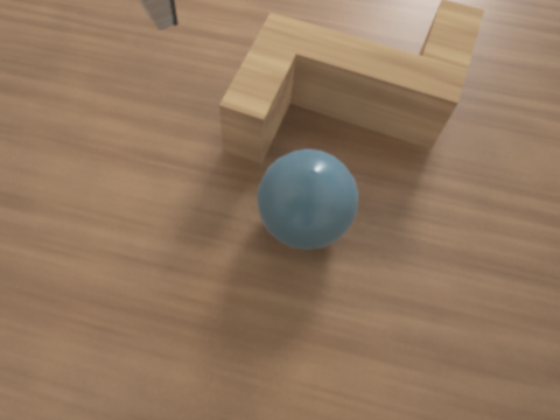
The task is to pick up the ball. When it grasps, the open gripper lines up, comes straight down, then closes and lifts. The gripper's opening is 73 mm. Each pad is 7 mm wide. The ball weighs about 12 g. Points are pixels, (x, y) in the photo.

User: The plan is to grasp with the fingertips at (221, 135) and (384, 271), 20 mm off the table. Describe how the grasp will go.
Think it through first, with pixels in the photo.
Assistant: Way in: clear.
The fingers overlap it by 14 mm from their tips.
Width at the pads: 32 mm
Once gripped, the pads press on it about 10° from head-on.
Weight: about 12 g
Center of mass: (307, 199), 4 mm horizontally from the middle of where it's gripped
The pads can hold that.
Answer: It's held firmly, and lifts cleanly.
